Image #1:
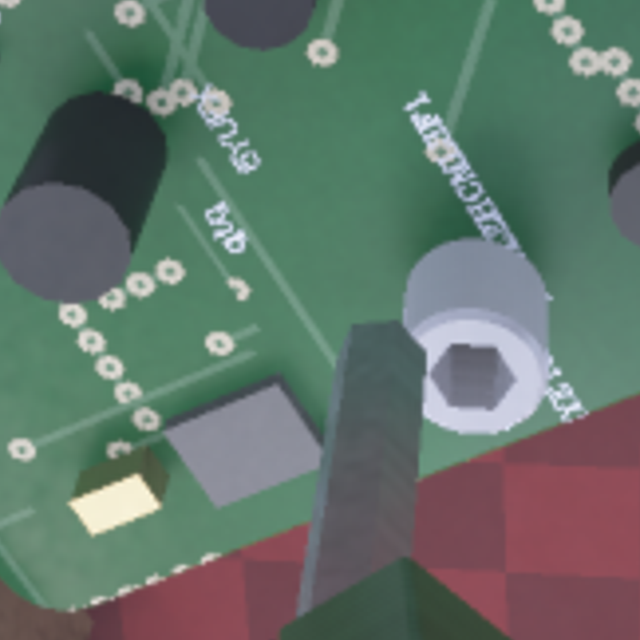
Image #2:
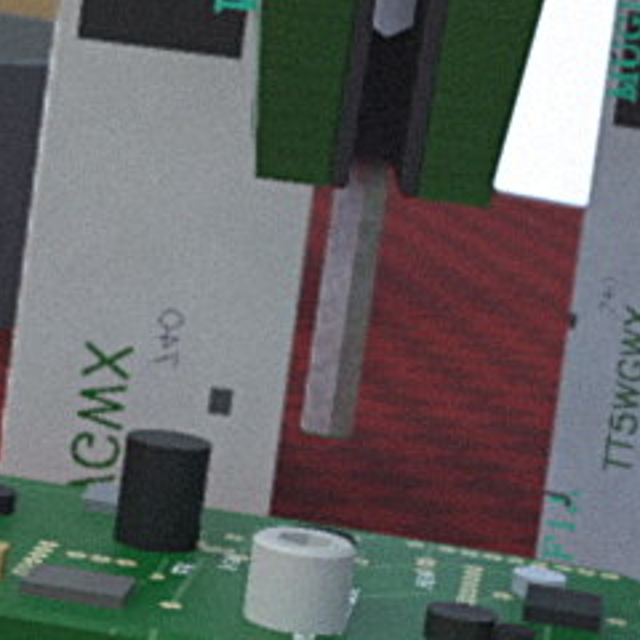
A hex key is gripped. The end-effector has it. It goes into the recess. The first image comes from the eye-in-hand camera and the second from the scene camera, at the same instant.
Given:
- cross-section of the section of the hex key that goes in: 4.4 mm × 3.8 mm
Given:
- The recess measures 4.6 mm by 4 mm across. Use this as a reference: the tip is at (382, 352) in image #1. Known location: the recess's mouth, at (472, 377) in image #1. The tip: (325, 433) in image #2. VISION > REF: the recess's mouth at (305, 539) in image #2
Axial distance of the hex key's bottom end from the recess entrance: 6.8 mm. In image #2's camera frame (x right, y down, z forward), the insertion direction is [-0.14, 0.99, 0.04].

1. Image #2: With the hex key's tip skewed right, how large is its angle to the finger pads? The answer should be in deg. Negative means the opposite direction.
0

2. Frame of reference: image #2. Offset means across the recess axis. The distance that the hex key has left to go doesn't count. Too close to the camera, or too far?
Too far.

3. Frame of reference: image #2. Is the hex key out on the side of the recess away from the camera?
Yes

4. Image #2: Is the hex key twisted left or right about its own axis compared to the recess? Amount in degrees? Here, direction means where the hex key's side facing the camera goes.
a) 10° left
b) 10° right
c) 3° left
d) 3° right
b

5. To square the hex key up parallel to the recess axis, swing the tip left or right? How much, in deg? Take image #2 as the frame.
0°

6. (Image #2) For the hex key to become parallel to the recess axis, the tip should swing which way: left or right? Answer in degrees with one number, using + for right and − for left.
0
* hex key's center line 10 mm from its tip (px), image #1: (362, 516)
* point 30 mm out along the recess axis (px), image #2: (359, 149)
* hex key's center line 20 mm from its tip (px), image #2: (362, 182)
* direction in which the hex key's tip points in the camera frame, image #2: [-0.14, 0.99, 0.04]
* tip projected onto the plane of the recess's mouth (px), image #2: (314, 517)
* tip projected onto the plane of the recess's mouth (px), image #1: (393, 262)

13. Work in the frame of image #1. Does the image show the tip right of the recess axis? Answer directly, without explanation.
no

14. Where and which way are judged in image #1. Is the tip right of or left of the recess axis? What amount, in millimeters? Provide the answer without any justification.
4.5 mm left
